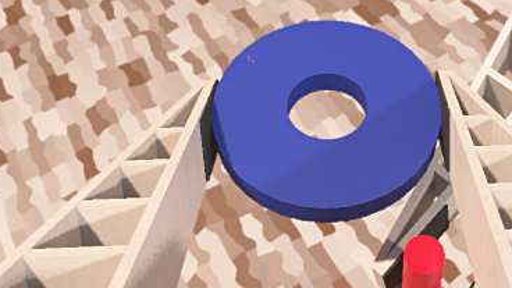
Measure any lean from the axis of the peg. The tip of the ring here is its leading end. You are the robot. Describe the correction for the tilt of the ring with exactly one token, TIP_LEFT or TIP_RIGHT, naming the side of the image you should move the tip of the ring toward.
TIP_RIGHT

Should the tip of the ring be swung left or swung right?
It should be swung right.

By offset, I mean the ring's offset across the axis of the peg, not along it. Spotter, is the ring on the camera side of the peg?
No

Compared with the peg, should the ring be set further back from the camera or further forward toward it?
Further forward

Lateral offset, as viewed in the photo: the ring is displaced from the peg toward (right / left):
Left
